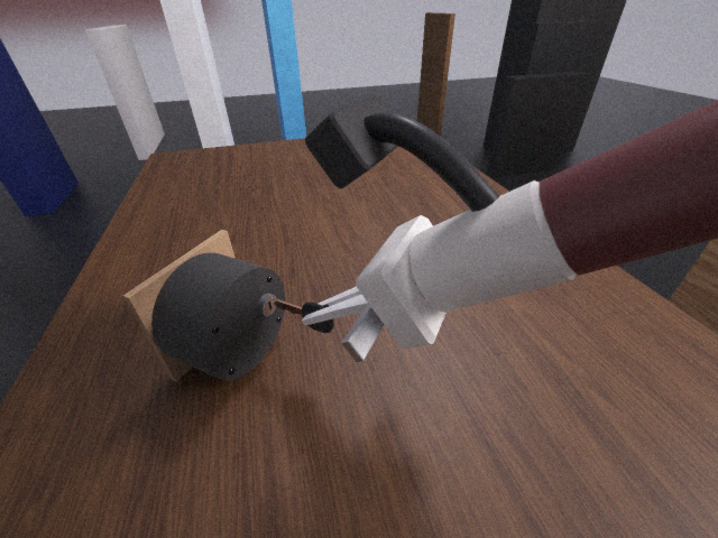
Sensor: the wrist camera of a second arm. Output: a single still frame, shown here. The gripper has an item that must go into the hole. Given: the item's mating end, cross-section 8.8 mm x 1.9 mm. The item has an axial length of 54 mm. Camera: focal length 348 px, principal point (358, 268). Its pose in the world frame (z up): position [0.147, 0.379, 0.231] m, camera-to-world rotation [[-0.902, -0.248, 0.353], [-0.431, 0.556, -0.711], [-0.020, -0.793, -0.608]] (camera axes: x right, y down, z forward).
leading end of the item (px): (274, 302)
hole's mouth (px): (270, 305)
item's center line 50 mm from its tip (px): (328, 321)
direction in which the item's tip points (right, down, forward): [-0.90, -0.25, 0.35]
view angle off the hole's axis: 58°
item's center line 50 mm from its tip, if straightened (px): (328, 321)
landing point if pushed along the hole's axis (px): (268, 300)

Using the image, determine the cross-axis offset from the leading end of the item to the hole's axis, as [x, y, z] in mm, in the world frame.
[0.0, -0.3, -5.8]

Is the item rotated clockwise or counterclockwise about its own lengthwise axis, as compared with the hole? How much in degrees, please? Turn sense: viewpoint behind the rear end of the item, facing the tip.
Hard to tell from this view: probably between 38° clockwise and 7° counterclockwise. I'd look again from closer, or from another side.

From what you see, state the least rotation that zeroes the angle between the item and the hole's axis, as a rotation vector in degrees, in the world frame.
[0, 0, 0]

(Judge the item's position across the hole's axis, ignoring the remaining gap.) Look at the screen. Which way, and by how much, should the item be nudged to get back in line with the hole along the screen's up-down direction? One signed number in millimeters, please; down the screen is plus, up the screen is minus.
+3 mm

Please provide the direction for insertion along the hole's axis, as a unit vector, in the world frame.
[1.00, 0.00, 0.00]

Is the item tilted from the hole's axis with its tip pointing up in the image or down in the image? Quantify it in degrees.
0°

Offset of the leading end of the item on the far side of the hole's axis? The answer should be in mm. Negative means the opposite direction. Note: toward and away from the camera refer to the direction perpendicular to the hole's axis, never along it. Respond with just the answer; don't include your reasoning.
-5

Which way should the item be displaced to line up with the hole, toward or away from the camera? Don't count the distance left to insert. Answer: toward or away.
away
